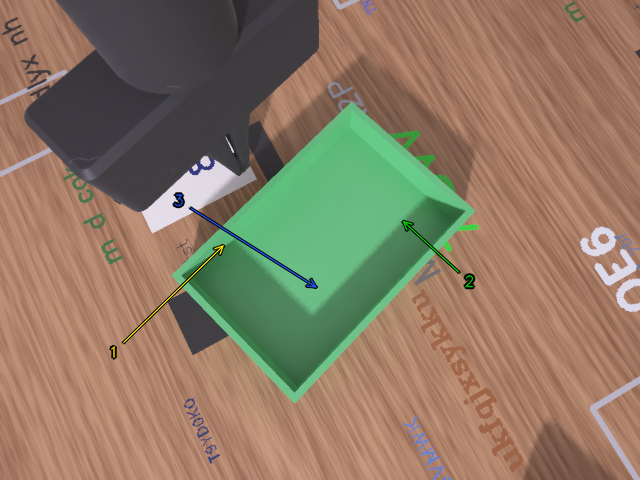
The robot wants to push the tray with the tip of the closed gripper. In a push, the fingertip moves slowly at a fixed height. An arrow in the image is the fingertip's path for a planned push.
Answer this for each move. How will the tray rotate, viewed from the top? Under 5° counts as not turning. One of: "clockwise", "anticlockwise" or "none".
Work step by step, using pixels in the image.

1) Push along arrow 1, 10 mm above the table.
Center of mass: [324, 248]
Path: [123, 342] to [222, 246]
Looking along the push, its line passes 46 mm left of the center of mass.
Pushing on the left turns it clockwise.
Answer: clockwise
